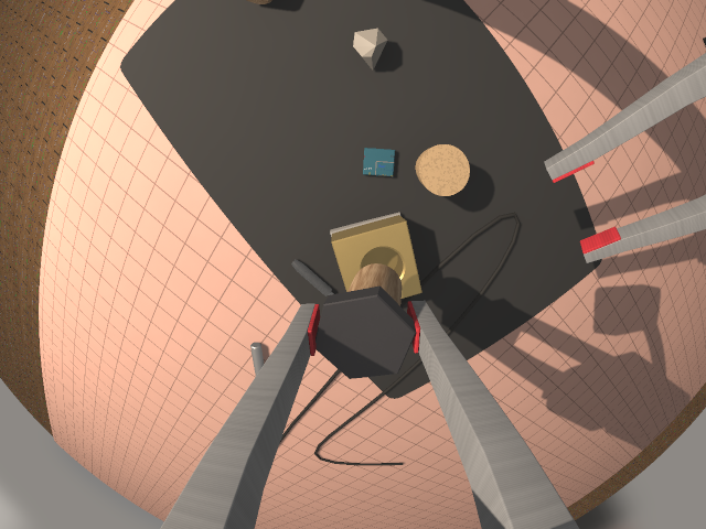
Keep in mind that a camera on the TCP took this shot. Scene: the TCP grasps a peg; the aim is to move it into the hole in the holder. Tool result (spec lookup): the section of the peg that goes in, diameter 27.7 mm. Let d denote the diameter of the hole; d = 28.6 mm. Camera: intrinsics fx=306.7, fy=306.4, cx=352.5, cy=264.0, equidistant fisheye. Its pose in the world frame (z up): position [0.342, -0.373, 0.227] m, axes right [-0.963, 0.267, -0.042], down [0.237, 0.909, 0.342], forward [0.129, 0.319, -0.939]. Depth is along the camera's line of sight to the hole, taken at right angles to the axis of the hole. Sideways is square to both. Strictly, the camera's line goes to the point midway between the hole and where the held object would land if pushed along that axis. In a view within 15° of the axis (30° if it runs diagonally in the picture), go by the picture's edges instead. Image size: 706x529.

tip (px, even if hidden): (377, 285)
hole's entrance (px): (382, 268)
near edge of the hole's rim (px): (375, 249)
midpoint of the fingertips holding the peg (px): (363, 314)
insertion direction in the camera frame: [-0.05, -0.32, 0.95]
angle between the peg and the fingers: 9 deg
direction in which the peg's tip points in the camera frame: [0.18, -0.32, 0.93]
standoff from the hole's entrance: 35 mm
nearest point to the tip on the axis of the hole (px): (391, 288)
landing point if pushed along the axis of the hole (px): (371, 265)
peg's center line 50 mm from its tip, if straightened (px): (392, 330)

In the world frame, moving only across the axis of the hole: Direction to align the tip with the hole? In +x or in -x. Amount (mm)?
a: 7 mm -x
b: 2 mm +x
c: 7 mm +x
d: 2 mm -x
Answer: a

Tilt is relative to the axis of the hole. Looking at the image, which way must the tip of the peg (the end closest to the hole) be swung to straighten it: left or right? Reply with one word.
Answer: left

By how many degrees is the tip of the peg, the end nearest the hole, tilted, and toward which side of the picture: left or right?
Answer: 12° to the right

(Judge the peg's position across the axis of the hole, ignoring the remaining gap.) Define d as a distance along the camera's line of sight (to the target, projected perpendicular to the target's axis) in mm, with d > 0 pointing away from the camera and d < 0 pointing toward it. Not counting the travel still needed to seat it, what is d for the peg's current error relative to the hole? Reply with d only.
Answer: -5

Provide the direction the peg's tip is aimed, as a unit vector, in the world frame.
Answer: [-0.13, 0.05, -0.99]

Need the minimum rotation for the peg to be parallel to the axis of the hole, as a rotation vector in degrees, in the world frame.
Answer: [-3, -13, 0]

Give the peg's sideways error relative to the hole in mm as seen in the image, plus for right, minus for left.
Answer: -7 mm

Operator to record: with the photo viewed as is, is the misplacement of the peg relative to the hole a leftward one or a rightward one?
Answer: Leftward

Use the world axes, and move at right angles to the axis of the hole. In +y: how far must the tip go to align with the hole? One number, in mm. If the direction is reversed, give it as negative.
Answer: +4

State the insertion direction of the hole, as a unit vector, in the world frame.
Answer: [0.10, 0.00, -1.00]
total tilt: 13 deg
